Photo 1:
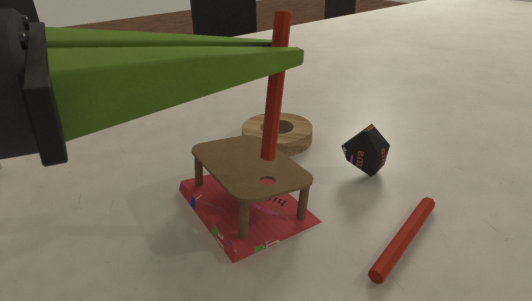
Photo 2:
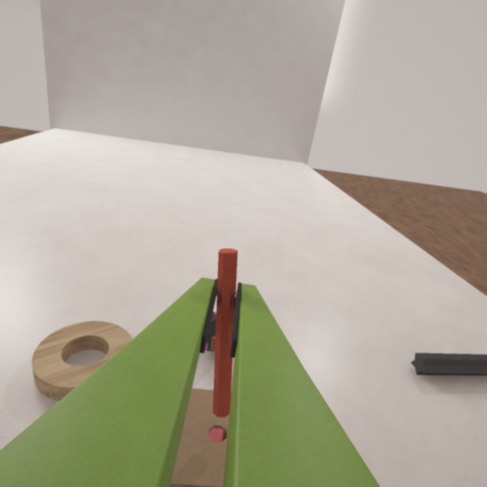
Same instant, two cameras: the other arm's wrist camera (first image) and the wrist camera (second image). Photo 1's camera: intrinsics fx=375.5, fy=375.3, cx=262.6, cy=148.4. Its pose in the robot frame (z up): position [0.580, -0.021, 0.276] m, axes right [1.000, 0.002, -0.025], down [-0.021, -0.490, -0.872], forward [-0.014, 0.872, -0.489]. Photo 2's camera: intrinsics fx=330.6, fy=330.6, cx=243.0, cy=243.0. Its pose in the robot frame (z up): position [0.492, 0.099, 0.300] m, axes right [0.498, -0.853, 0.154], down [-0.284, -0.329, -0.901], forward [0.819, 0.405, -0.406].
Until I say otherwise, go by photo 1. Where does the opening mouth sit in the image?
x=267, y=180
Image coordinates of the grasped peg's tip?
x=267, y=158
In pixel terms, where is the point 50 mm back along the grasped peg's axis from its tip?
x=278, y=55
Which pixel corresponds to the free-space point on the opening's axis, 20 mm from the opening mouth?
x=270, y=145
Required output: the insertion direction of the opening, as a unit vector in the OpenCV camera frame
[-0.07, 0.90, 0.44]
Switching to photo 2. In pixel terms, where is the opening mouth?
x=217, y=433
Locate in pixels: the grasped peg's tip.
x=221, y=412
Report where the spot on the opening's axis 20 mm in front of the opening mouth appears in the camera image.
x=224, y=395
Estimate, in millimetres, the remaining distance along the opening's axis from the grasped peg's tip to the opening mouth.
12.7 mm
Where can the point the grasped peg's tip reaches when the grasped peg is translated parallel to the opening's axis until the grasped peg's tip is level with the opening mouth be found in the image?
x=217, y=435
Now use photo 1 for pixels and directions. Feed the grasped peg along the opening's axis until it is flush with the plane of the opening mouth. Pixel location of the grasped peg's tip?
x=265, y=180
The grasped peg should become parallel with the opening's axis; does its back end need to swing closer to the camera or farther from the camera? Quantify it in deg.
closer, 7 degrees
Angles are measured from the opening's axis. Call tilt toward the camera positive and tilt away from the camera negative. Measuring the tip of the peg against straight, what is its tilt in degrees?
+7°
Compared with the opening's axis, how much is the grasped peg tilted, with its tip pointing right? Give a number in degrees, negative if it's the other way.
-1
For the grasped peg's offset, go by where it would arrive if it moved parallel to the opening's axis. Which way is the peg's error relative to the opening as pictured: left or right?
Left
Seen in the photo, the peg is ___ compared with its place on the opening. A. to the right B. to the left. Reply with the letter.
B
